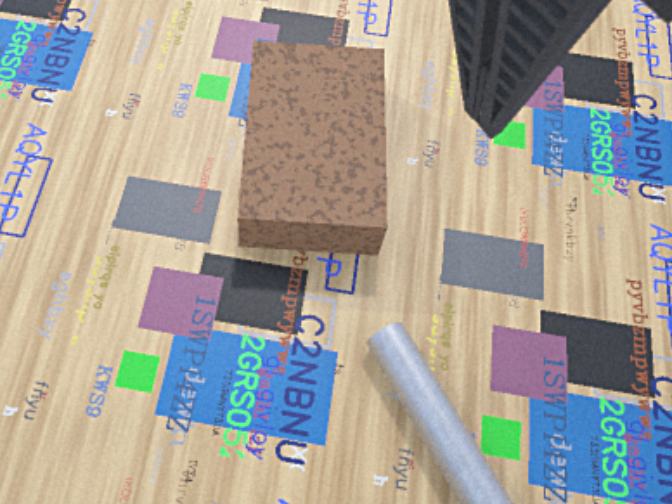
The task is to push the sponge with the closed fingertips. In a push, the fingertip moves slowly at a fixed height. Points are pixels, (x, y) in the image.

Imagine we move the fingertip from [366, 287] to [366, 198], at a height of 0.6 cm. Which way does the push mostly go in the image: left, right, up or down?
up

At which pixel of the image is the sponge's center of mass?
[313, 144]

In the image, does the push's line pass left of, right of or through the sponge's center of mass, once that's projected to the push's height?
Right of it

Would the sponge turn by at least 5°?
Yes
